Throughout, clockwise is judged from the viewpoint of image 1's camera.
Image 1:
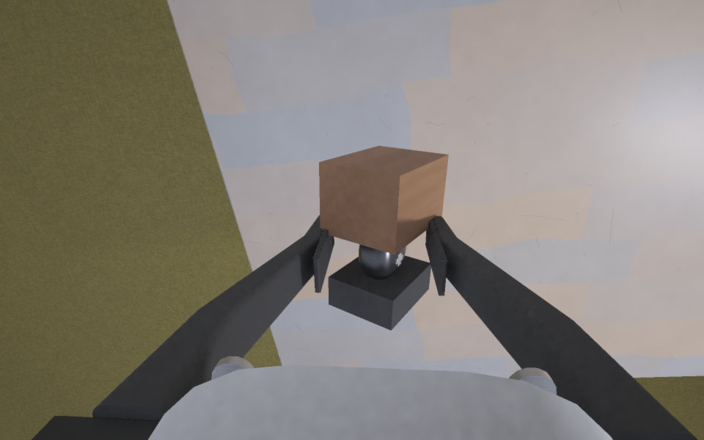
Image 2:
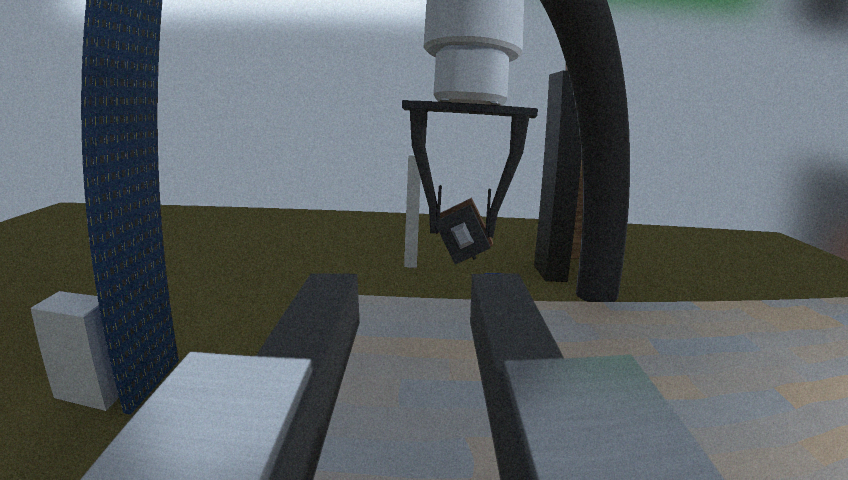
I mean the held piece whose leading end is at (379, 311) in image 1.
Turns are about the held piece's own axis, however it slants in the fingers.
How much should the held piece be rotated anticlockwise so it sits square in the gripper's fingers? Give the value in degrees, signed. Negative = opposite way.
30
